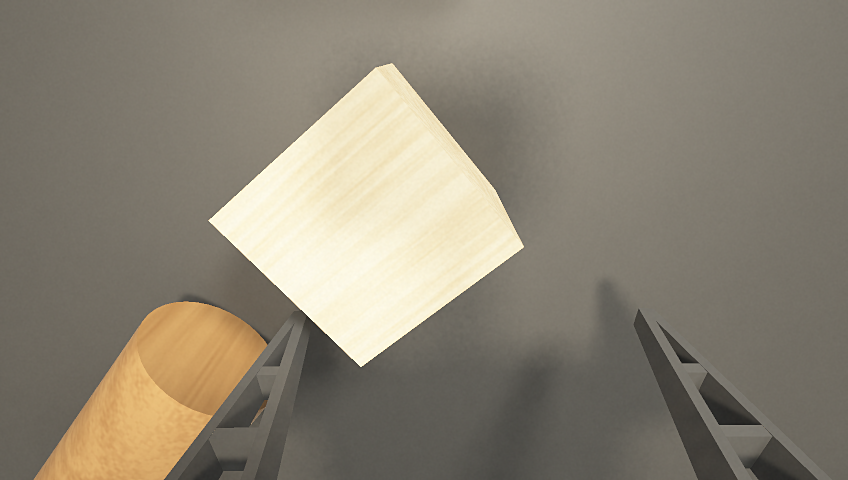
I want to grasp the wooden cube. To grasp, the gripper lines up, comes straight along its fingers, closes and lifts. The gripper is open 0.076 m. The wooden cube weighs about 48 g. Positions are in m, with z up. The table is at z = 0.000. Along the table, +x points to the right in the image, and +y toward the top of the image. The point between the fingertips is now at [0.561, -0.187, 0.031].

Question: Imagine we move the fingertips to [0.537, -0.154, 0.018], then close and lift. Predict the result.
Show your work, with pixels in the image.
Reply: Open fingertips: [208, 167] and [532, 163]
Their height above the table: 0.018 m
Way in: clear.
The fingers overlap it by 0.026 m from their tips.
Width at the pads: 0.060 m
Once gripped, the pads press on it head-on.
Weight: about 48 g
Center of mass: [377, 202]
The pads can hold that.
Answer: It's held firmly, and lifts cleanly.

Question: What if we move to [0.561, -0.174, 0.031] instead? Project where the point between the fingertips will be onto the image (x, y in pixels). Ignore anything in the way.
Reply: [474, 263]

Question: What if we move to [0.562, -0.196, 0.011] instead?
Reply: [467, 309]

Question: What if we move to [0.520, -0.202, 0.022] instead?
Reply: [311, 348]

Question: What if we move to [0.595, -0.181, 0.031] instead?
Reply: [623, 293]
